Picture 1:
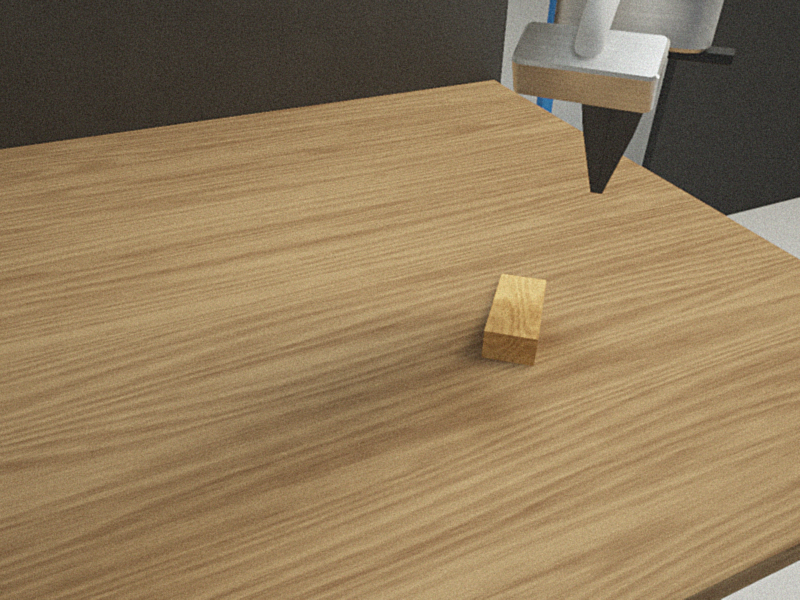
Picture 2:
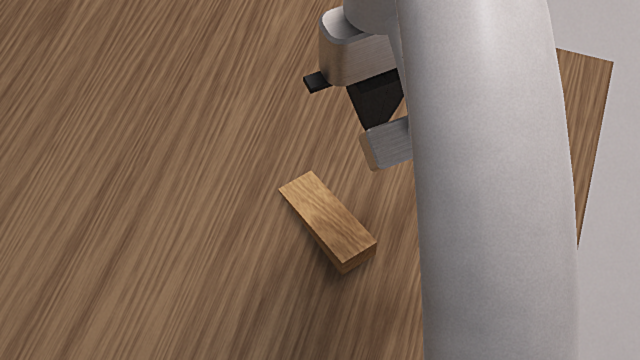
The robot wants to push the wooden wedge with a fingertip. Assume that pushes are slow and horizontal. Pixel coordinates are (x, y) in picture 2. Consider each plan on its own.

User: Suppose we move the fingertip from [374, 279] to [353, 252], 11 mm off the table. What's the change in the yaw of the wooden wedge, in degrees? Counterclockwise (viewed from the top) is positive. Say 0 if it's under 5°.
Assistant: 0

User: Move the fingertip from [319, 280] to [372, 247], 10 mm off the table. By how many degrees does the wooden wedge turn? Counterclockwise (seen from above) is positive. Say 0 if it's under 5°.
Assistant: 39

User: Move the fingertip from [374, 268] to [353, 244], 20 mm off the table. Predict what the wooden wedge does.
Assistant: It slides along with almost no turn.

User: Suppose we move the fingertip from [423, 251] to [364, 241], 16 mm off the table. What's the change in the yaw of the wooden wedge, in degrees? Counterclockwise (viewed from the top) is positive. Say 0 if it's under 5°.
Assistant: -11

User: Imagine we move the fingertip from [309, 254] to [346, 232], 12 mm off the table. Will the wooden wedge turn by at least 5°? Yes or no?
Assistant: Yes

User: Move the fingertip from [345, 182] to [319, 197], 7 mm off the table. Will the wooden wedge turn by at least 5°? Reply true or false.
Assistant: true

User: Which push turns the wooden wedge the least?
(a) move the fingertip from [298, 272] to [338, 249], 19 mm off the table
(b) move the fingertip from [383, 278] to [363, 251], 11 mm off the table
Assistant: (b)

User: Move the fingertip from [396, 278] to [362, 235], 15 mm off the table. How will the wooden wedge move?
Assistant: It slides, and turns counterclockwise by about 10° (seen from above).
